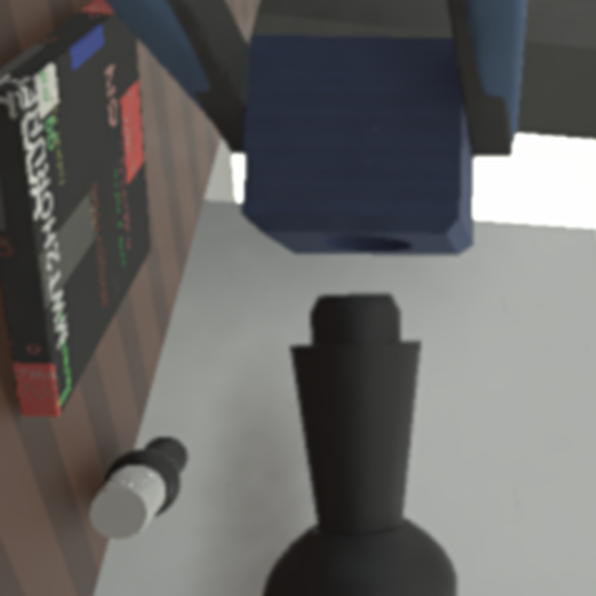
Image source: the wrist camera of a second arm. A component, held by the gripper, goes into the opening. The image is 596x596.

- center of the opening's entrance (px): (367, 244)
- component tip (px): (355, 294)
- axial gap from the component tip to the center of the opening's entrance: 8.2 mm
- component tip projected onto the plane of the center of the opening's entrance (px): (357, 239)
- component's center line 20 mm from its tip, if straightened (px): (349, 433)

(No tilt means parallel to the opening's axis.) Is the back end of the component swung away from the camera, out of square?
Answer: Yes

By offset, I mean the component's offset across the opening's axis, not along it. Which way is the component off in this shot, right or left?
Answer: It's off to the left.

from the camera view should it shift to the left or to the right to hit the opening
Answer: to the right

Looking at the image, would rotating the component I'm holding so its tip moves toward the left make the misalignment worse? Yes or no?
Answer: Yes
